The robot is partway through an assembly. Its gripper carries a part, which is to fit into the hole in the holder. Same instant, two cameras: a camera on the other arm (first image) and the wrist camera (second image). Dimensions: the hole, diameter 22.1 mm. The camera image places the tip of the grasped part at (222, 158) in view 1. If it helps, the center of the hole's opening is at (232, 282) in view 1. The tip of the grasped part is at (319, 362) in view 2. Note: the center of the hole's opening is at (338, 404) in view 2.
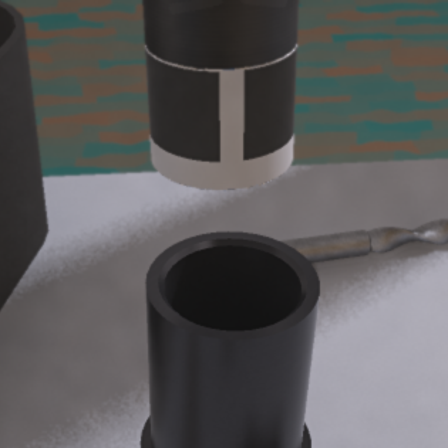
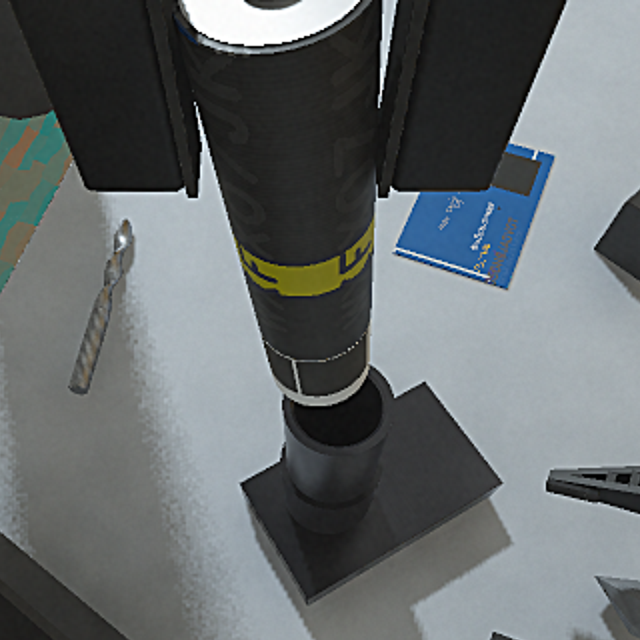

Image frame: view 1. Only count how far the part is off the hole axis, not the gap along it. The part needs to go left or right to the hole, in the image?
Right
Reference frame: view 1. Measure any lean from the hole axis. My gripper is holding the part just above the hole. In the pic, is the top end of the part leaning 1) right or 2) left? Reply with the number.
2
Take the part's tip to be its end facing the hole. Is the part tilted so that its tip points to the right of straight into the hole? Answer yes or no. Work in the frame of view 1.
yes
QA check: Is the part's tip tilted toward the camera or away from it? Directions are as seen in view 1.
The tip is tilted 5° toward the camera.
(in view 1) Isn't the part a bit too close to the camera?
No
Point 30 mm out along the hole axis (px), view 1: (240, 111)
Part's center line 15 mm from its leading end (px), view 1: (221, 59)
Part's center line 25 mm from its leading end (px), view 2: (310, 285)
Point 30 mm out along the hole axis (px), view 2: (347, 333)
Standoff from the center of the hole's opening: 19.8 mm
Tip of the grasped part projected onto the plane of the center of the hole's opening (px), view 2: (317, 405)
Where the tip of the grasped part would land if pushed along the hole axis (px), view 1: (218, 264)
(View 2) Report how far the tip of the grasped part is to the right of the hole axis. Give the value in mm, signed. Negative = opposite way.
-5.0
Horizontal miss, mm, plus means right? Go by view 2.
-5.0 mm
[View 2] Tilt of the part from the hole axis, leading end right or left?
Right
